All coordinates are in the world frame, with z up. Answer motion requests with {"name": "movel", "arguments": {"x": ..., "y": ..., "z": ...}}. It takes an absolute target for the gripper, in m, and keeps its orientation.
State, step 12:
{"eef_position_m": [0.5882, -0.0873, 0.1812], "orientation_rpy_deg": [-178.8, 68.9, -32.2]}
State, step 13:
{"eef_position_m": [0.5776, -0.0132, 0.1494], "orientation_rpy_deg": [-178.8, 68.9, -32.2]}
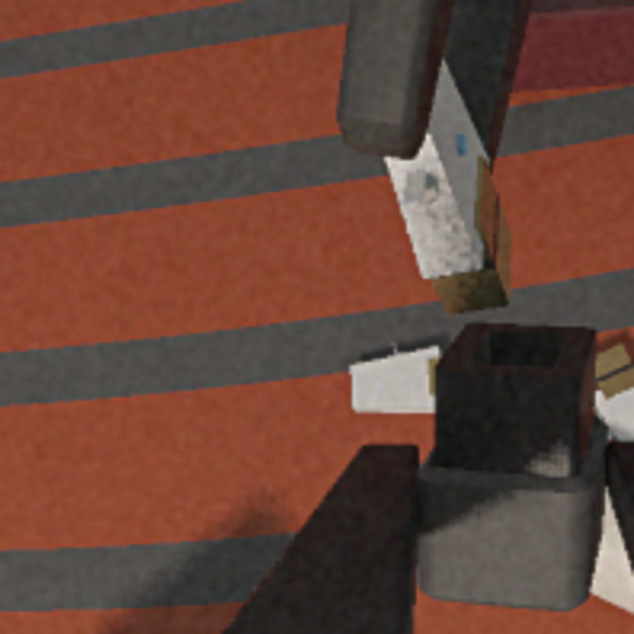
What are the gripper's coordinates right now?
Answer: [0.5776, -0.0132, 0.1494]
